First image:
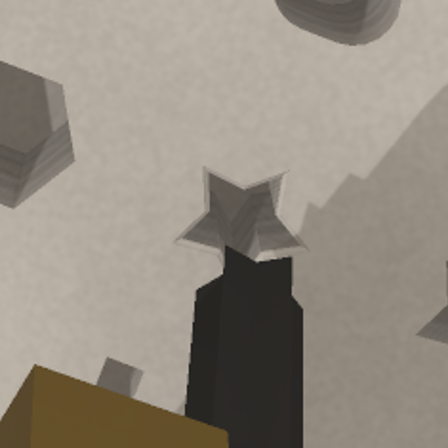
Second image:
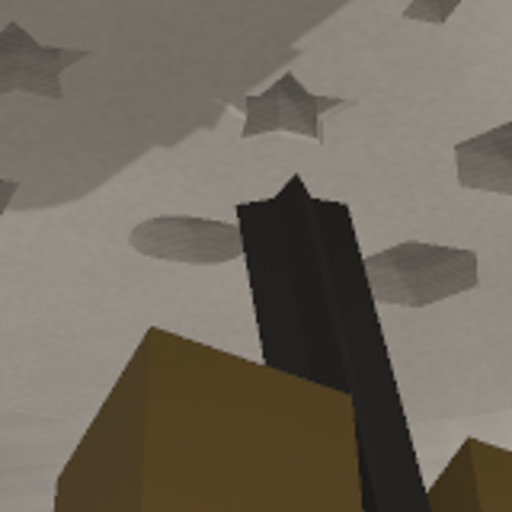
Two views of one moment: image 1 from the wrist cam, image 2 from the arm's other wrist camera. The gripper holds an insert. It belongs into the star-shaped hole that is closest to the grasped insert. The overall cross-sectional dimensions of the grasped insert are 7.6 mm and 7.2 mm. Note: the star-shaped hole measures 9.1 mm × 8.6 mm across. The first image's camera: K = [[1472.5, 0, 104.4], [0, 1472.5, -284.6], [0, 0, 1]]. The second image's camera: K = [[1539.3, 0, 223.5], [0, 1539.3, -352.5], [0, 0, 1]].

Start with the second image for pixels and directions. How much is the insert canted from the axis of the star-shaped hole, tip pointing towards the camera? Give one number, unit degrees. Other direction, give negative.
-17.3
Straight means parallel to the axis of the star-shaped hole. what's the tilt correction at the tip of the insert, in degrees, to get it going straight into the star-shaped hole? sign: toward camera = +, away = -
+17.3°
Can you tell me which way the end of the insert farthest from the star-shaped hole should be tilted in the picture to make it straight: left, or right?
Left
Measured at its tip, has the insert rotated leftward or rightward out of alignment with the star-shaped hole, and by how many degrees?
Leftward, 6.7°
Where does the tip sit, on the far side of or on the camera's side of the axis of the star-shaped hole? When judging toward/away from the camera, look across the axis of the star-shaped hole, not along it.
camera's side
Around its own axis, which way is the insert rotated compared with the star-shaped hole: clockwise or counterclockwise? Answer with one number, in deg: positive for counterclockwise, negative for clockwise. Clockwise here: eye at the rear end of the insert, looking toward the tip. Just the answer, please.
-4.7
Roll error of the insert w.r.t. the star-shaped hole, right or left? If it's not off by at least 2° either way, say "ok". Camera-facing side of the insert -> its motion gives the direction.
right
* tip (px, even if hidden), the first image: (252, 280)
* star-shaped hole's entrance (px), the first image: (242, 225)
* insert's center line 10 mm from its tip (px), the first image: (247, 393)
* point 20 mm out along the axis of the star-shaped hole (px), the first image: (263, 360)
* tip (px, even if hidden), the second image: (288, 213)
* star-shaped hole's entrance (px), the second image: (283, 114)
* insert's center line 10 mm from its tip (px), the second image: (315, 333)
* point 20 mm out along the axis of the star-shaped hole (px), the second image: (303, 405)
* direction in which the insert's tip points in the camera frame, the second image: [-0.13, -0.41, 0.90]
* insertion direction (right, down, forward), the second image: [-0.03, -0.67, 0.74]
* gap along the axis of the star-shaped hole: 7.8 mm
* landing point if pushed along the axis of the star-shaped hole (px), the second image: (281, 109)
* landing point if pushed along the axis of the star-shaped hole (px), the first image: (244, 233)
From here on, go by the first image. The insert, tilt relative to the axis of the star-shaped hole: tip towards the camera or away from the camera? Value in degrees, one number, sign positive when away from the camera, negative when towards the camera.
-16.7
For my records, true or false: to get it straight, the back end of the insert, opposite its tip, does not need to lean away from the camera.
True
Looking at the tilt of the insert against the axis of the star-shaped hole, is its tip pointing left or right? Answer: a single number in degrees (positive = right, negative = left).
+8.2
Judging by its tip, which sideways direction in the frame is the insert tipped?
Right
